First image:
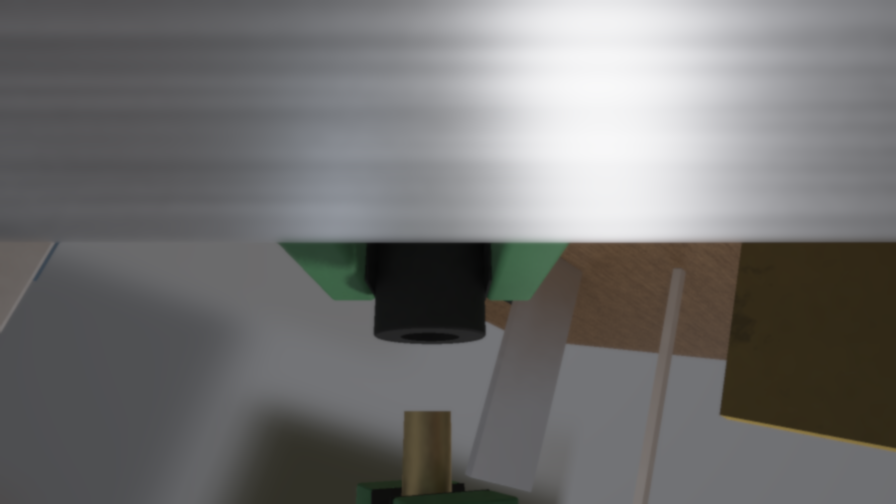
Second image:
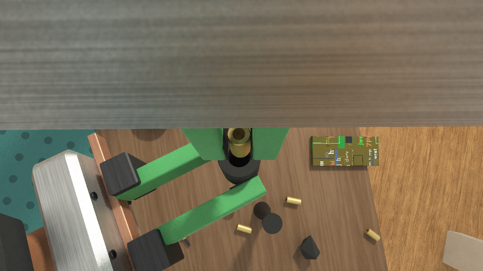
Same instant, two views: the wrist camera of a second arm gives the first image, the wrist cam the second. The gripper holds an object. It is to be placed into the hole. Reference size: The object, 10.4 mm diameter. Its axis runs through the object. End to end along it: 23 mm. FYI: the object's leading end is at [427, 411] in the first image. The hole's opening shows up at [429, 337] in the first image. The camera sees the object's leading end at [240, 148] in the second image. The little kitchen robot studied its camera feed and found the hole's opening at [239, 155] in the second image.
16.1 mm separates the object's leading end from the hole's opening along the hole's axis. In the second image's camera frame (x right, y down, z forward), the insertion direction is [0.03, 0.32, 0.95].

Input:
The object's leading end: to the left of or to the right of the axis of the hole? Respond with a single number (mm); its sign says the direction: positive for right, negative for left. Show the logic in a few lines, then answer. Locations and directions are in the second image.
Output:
Tip at [240, 148], hole at [239, 155]
Gap along the axis ≈ 16.1 mm
Pushed straight in, it lands at [241, 155]
Its miss has a component of 2.1 px right
Scale that way ≈ 1.71 px/mm
Offset = 2.1 / 1.71 = 1.2 mm
=> 1.2
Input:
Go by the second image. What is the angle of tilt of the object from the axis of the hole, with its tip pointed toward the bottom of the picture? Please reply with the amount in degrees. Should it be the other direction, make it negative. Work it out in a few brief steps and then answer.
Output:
Tip at [240, 148]
20 mm back along its center line: [239, 136]
If it were straight, that would be at [239, 136]
The difference has a component of 0.1 px toward the bottom of the picture
At about 2.08 px/mm, that's 0.1 / 2.08 = 0.0 mm
Its tail end leans asin(0.0 / 20) = 0° that way
=> 0
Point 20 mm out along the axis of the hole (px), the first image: [428, 430]
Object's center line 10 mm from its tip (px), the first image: [426, 460]
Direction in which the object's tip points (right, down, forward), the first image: [0.00, -0.95, 0.31]
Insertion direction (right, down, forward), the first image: [0.00, -0.95, 0.31]
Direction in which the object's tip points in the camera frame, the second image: [0.03, 0.32, 0.95]
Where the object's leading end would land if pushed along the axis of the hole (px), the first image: [428, 337]
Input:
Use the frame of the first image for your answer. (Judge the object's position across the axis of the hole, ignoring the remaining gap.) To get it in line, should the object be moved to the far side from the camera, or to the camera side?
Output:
To the camera side, 1.2 mm.
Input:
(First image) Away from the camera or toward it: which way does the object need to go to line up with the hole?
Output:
toward
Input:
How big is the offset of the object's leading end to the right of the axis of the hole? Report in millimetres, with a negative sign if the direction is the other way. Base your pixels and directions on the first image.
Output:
-0.3
